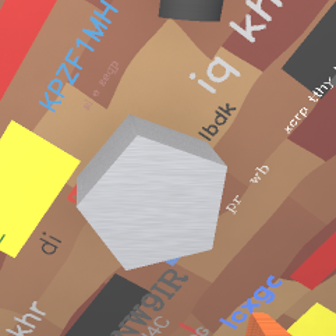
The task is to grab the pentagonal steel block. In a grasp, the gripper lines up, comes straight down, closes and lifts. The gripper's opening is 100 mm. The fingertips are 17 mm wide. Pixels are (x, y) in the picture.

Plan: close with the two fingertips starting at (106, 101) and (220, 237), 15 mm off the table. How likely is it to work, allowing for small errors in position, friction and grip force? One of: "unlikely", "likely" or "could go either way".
likely
